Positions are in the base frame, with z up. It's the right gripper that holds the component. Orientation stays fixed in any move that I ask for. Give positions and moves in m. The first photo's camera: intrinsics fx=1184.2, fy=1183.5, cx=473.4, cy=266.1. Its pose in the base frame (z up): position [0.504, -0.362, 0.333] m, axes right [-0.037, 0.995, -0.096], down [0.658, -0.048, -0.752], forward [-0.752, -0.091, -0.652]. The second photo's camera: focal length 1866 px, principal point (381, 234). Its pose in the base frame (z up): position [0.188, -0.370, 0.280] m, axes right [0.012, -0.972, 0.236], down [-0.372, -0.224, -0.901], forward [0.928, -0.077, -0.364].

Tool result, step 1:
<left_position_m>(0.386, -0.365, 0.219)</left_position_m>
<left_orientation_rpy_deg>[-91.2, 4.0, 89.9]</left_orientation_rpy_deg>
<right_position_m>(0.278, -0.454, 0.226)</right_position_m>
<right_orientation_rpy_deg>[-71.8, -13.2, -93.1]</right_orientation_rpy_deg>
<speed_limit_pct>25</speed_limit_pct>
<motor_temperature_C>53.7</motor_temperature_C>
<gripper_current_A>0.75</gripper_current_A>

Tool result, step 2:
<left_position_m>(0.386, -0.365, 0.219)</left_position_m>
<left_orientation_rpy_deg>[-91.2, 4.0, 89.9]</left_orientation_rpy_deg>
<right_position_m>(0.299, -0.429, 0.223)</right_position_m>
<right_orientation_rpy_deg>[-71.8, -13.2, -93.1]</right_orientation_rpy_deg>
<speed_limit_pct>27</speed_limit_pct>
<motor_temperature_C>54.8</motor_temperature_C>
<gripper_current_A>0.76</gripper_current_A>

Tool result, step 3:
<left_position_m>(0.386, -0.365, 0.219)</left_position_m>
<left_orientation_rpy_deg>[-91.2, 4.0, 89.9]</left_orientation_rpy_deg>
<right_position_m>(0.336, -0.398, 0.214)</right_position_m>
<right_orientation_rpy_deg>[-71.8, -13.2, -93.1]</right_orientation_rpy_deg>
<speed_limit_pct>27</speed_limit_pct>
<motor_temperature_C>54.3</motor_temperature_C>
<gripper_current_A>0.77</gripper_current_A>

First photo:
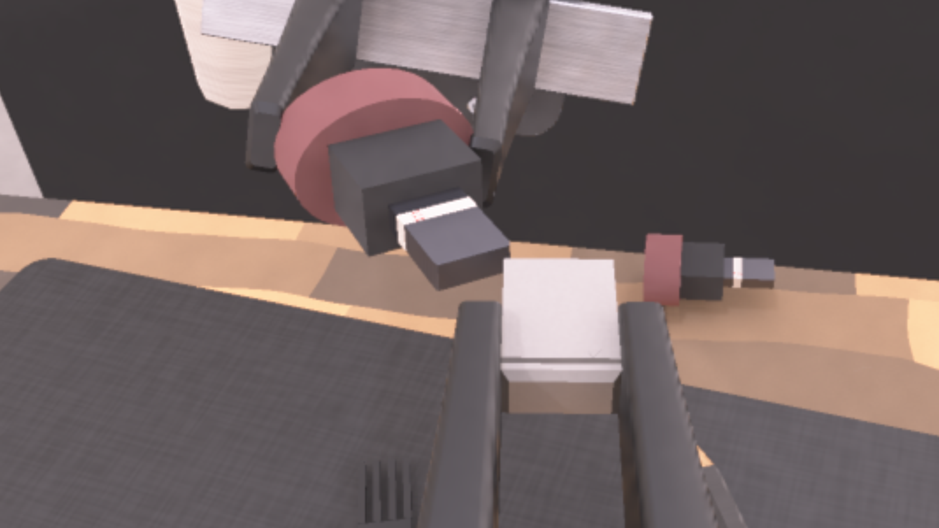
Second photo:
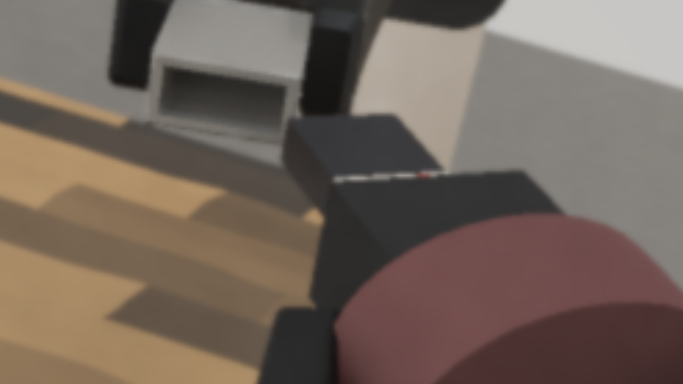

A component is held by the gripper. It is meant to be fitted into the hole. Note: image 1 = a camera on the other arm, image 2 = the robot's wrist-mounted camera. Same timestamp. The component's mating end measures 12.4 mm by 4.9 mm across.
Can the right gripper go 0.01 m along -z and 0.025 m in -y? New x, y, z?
(0.336, -0.423, 0.204)

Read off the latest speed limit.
27%

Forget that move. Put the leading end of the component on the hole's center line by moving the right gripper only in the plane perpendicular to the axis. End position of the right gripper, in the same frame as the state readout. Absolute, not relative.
(0.336, -0.386, 0.214)
